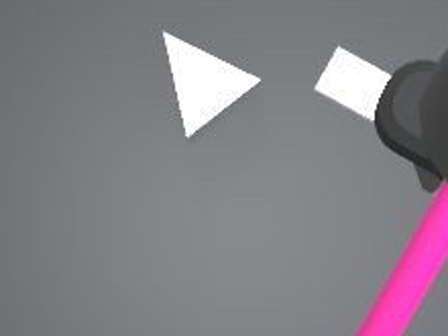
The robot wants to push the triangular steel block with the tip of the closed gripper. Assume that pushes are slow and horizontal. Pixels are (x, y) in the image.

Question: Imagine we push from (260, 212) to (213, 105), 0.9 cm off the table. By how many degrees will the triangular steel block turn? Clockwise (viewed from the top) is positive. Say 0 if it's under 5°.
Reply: 0

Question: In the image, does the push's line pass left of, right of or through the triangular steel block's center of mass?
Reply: Through it

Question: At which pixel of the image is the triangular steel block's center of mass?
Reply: (204, 88)

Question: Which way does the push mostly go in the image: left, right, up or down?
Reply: up
